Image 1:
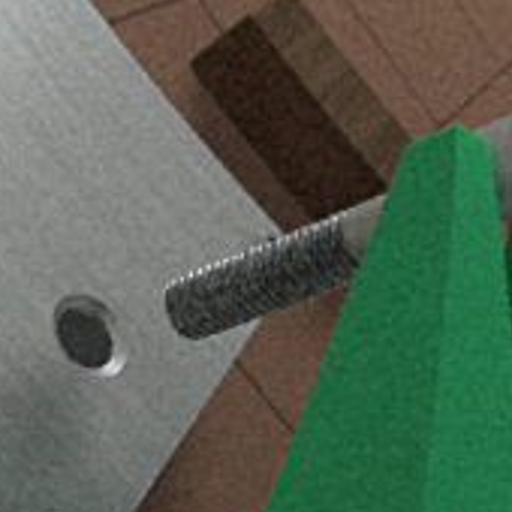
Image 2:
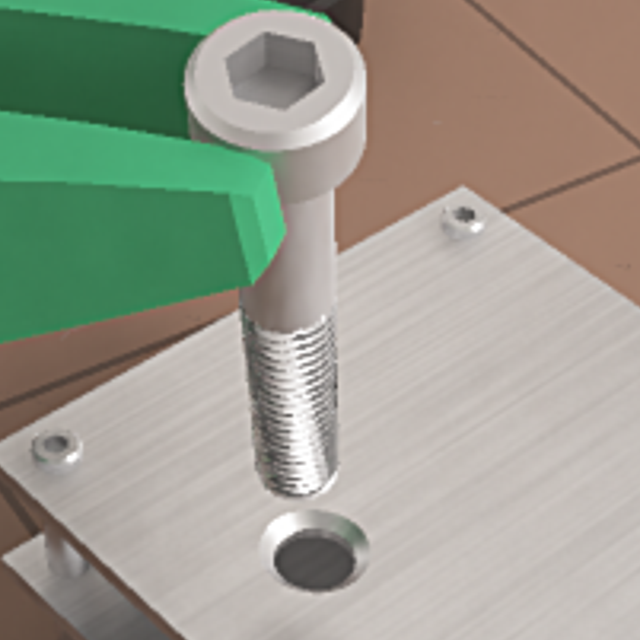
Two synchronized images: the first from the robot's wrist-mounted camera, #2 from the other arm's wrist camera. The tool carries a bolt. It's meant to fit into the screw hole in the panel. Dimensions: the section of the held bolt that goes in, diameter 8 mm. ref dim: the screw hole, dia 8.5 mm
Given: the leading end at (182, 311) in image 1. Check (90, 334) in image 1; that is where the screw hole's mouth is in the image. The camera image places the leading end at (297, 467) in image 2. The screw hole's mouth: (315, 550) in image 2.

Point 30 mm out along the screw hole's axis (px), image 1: (239, 240)
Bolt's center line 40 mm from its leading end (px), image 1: (475, 194)
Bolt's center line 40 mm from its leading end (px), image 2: (280, 167)
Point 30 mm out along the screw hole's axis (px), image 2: (327, 318)
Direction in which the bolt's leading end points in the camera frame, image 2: [0.02, 0.39, 0.92]
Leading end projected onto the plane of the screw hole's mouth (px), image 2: (293, 572)
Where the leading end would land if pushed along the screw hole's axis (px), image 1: (113, 352)

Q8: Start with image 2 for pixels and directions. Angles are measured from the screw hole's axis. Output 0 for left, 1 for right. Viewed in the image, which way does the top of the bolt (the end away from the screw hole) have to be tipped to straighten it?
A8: 1

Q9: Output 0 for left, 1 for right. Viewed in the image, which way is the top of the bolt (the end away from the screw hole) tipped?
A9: 0

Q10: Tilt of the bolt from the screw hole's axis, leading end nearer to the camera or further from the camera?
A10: Further

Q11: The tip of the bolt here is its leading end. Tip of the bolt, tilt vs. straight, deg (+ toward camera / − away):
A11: -13°

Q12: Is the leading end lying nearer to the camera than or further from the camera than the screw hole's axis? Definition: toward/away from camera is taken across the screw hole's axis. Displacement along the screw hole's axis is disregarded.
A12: Nearer
